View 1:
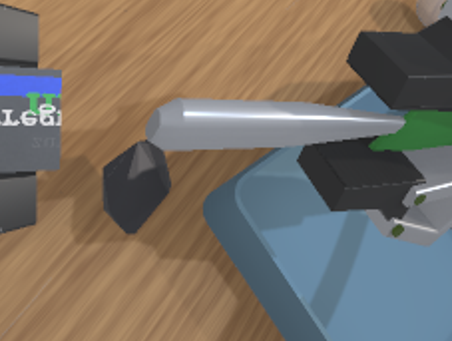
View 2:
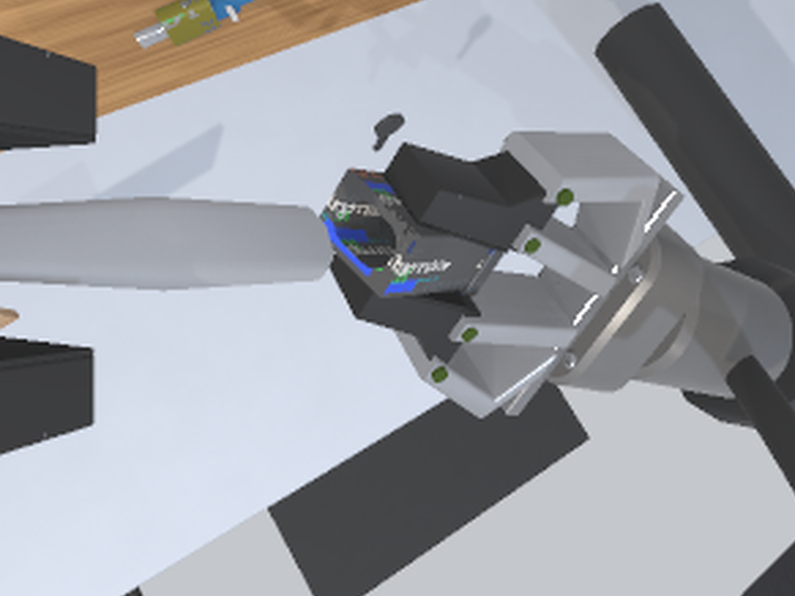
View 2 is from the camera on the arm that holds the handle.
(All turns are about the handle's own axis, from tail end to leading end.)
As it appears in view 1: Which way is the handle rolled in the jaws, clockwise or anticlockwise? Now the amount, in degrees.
clockwise, 19.8°

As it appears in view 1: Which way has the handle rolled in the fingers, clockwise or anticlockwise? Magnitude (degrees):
clockwise, 19.8°

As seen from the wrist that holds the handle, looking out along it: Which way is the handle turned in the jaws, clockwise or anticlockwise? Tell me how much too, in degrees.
anticlockwise, 19.8°
